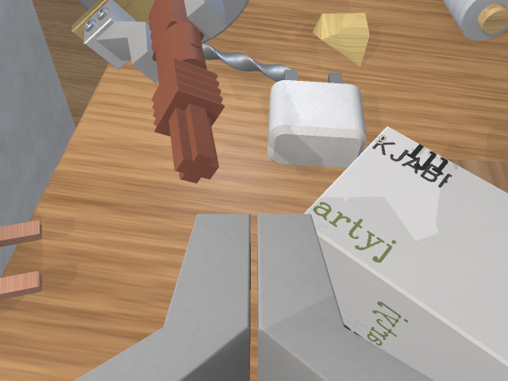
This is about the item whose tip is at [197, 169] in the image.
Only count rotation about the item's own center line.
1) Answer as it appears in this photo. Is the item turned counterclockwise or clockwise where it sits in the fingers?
Counterclockwise
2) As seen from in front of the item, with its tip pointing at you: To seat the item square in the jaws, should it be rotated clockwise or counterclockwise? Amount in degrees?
Clockwise, 22°
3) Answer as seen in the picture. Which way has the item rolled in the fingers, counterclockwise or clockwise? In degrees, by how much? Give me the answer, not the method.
Counterclockwise, 22°
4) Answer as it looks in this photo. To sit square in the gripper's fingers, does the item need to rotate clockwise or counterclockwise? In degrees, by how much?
Clockwise, 22°
